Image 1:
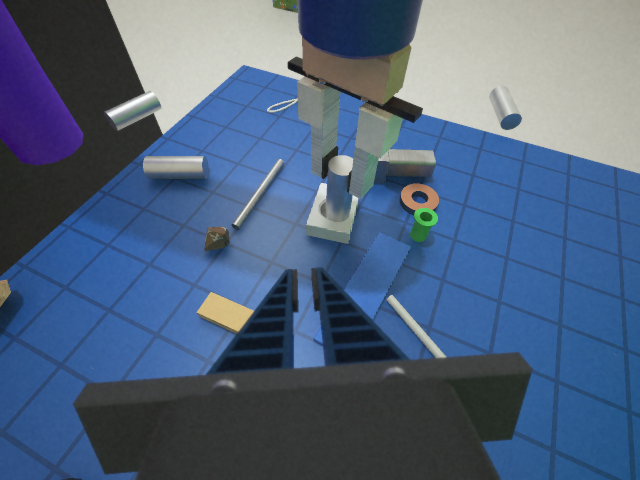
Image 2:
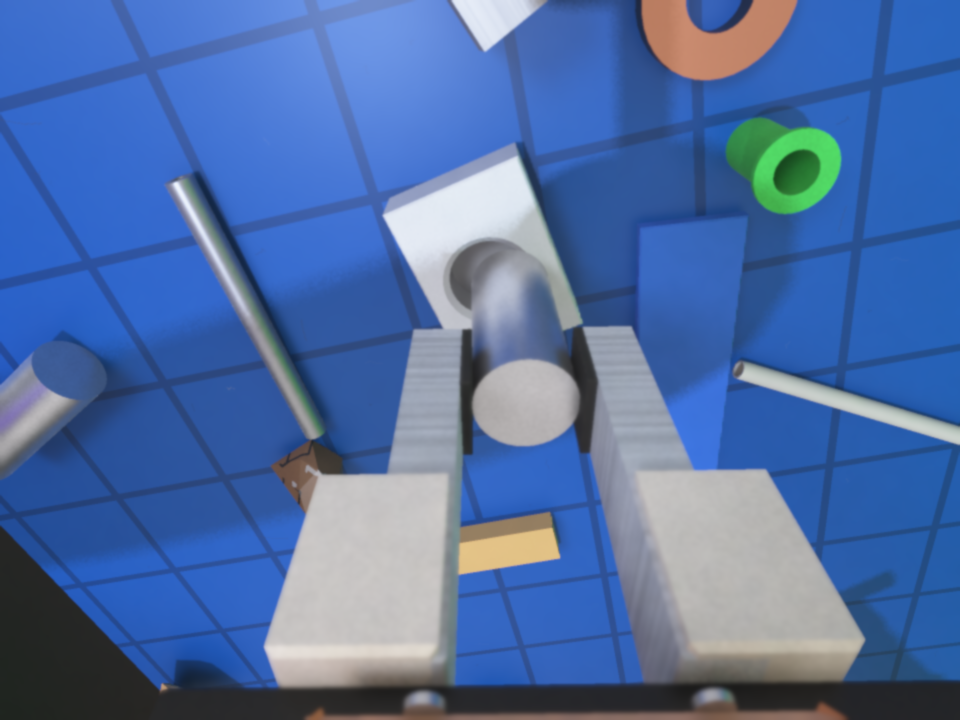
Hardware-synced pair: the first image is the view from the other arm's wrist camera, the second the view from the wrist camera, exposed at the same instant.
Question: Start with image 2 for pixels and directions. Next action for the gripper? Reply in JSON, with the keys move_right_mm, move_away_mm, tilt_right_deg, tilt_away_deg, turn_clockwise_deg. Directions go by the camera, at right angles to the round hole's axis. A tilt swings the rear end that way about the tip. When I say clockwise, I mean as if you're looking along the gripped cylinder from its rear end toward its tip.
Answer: {"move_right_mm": -6.4, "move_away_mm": -1.9, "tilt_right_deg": -1, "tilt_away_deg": 0, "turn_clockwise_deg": 0}
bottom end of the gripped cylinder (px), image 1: (337, 212)
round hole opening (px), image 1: (333, 208)
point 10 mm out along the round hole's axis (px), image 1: (333, 201)
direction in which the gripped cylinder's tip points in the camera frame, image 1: [-0.03, 0.57, 0.82]
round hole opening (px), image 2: (489, 281)
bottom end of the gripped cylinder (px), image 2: (510, 286)
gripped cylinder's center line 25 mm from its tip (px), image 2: (515, 324)
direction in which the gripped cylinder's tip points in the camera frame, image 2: [-0.02, -0.54, 0.84]
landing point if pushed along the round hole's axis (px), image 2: (510, 285)
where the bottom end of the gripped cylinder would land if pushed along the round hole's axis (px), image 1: (337, 212)
